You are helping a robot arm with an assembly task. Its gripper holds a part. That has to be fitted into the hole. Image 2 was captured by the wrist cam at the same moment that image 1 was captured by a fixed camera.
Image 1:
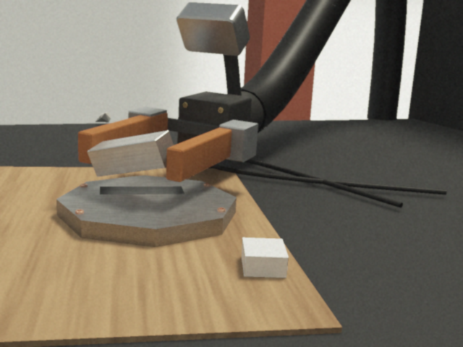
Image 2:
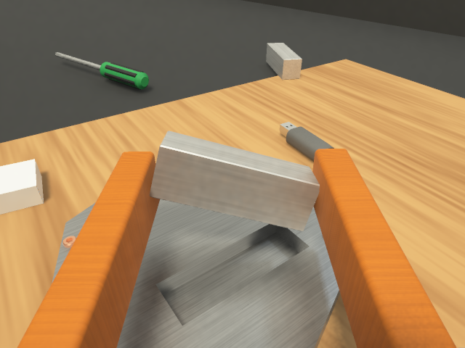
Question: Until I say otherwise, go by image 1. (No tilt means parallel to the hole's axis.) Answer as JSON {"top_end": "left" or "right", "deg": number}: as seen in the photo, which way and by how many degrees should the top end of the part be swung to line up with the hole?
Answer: {"top_end": "right", "deg": 20}

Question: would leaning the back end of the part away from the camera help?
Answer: yes

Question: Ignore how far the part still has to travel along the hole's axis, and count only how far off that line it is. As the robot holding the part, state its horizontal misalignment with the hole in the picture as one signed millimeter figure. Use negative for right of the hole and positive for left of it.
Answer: +3.9 mm

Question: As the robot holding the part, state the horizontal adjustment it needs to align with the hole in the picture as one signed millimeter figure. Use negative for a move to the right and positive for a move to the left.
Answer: -3.9 mm

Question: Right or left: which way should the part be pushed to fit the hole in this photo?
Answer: It should be pushed to the right.

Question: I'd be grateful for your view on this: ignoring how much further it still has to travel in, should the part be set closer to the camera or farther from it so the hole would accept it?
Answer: farther

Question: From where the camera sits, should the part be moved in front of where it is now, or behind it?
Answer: behind
